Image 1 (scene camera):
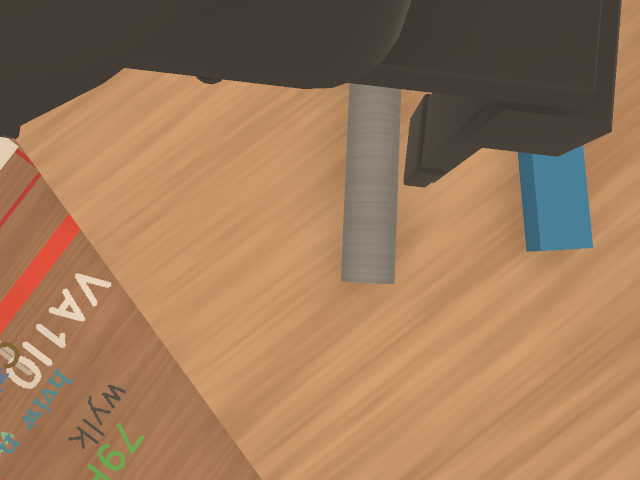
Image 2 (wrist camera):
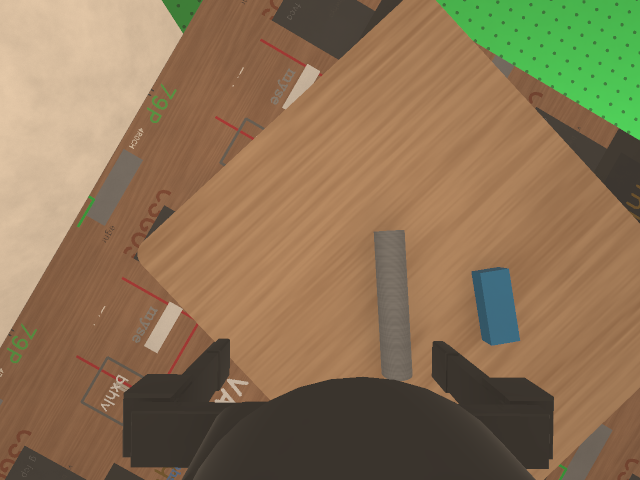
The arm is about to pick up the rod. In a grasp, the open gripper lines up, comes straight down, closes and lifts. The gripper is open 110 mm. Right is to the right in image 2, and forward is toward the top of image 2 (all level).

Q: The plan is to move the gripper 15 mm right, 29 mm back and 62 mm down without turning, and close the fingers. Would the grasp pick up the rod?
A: No

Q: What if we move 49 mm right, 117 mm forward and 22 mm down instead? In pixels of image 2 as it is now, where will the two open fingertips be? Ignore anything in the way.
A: (320, 153) and (495, 157)

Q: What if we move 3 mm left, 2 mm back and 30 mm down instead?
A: (239, 341) and (407, 342)

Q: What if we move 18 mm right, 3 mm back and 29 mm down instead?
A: (271, 341) and (439, 343)

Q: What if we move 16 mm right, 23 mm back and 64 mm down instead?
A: (275, 351) and (417, 353)

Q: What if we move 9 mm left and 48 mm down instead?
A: (238, 329) and (391, 331)

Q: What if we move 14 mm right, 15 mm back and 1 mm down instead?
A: (256, 383) and (456, 385)

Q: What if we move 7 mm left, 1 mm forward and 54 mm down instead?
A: (242, 324) and (391, 326)
